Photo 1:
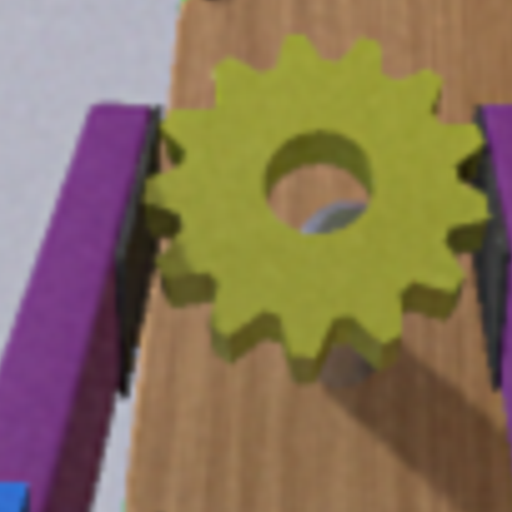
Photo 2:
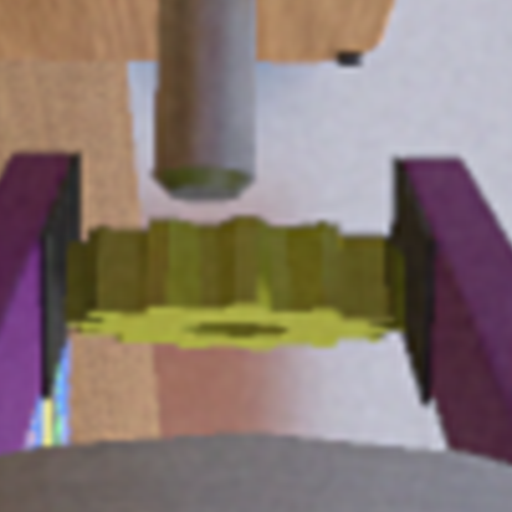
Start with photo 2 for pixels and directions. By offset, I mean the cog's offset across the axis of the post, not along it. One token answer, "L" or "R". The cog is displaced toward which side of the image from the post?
R
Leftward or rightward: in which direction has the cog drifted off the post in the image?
Rightward
